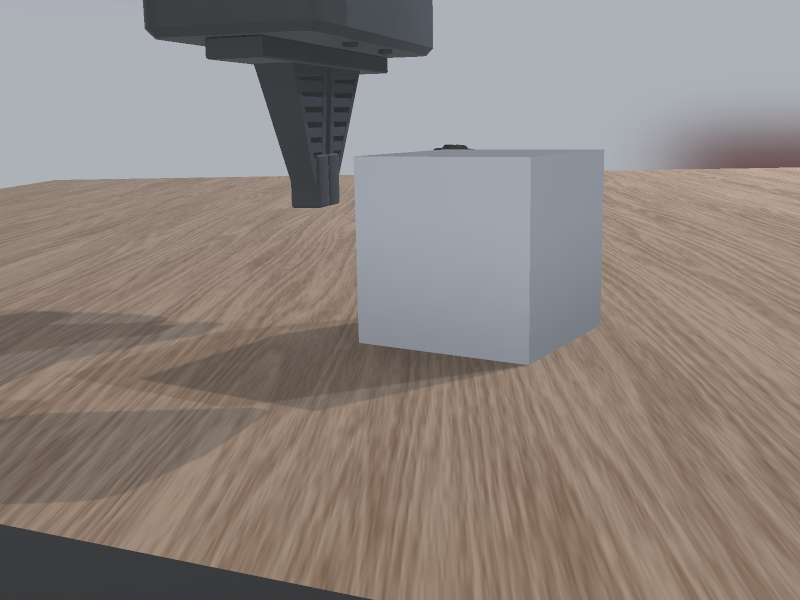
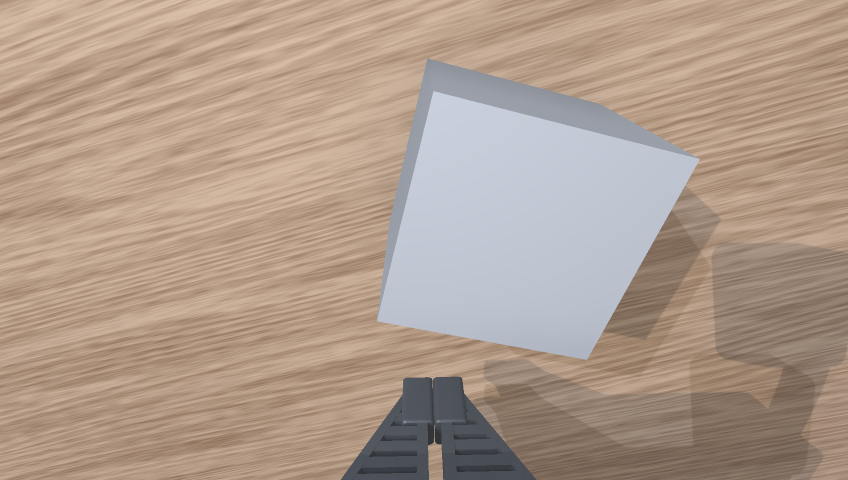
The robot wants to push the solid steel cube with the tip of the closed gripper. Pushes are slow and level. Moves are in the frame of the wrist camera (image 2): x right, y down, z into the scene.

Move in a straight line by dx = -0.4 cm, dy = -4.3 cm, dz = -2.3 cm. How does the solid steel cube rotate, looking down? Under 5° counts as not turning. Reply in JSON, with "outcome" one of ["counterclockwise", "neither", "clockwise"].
{"outcome": "clockwise"}

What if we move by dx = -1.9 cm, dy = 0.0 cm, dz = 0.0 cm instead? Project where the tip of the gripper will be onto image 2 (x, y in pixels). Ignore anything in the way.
(373, 388)

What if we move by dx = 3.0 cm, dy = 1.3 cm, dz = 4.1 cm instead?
(502, 385)
